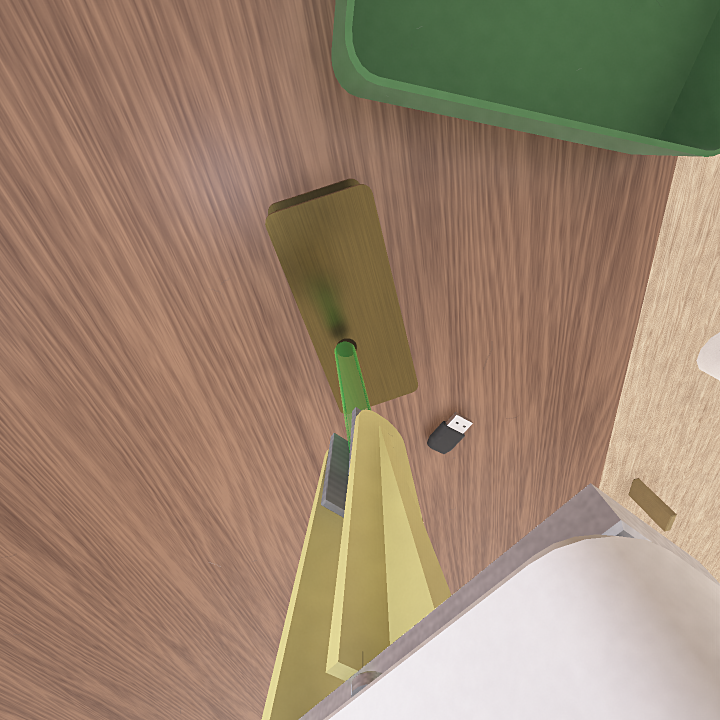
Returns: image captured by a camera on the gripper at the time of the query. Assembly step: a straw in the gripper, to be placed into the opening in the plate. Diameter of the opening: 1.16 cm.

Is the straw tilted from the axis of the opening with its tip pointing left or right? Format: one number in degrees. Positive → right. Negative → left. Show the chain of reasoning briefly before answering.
Tip at (344, 351)
30 mm back along its center line: (351, 382)
If it were straight, that would be at (354, 383)
The difference has a component of 2.5 px left
At about 2.29 px/mm, that's 2.5 / 2.29 = 1.1 mm
Its rear end leans asin(1.1 / 30) = 2° that way, so its tip points right
Final answer: 2

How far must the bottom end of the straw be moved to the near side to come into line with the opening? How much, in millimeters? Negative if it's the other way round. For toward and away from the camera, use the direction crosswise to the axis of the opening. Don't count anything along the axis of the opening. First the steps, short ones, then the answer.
Tip at (344, 351), opening at (346, 347)
Gap along the axis ≈ 11.8 mm
Pushed straight in, it lands at (341, 340)
Its miss has a component of 8.3 px to the near side
Scale that way ≈ 1.63 px/mm
Offset = 8.3 / 1.63 = 5.1 mm
Final answer: -5.1

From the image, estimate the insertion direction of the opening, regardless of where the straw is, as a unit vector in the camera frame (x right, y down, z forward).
[-0.18, -0.50, 0.85]

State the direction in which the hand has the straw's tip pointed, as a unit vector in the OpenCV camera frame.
[-0.14, -0.48, 0.87]

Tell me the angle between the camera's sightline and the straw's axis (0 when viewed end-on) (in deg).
28
